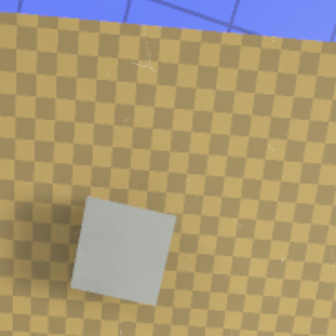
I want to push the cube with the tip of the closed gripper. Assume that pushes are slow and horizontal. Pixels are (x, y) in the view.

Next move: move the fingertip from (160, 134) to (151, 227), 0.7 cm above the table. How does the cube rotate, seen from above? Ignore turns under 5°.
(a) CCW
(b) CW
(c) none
b
